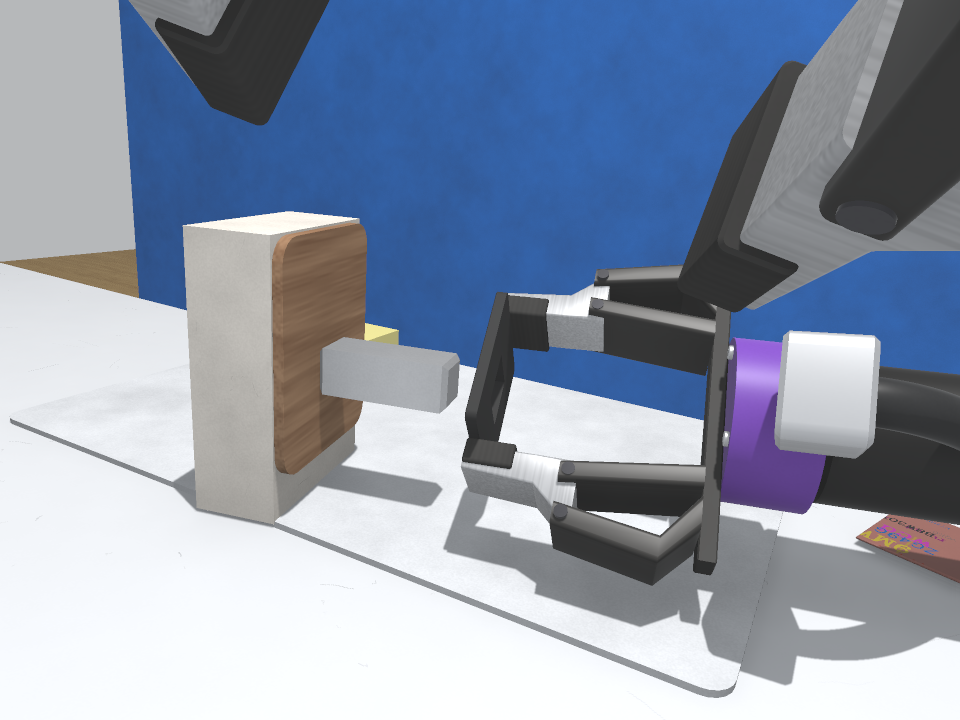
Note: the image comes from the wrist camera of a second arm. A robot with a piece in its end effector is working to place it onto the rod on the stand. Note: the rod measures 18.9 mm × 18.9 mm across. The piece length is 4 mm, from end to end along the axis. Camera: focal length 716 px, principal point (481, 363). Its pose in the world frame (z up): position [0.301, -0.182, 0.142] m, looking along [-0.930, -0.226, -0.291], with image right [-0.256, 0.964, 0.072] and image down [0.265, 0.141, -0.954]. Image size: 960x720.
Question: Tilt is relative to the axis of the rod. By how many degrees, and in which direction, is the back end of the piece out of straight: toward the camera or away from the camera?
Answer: 2.1°, away from the camera
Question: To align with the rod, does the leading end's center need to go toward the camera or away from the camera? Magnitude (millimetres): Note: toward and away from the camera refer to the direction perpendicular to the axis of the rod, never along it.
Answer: away, 0.3 mm
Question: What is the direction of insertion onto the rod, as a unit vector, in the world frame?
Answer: [0.00, -1.00, 0.00]
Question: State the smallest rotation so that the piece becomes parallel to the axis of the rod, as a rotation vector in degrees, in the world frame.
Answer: [0, 0, -2]
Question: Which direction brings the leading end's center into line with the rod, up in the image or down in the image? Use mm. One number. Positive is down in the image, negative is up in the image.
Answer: 0.0
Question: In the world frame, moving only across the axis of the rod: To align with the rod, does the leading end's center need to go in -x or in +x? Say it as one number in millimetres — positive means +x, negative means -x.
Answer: -0.3
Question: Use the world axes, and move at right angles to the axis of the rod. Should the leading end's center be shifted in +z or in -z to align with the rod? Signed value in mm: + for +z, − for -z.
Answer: -0.1
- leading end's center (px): (487, 388)
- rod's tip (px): (453, 383)
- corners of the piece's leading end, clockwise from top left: (497, 288), (505, 368), (478, 483), (463, 416)
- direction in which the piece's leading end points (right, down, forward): [-0.97, -0.13, 0.19]
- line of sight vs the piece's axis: 79.9°
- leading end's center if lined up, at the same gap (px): (487, 389)
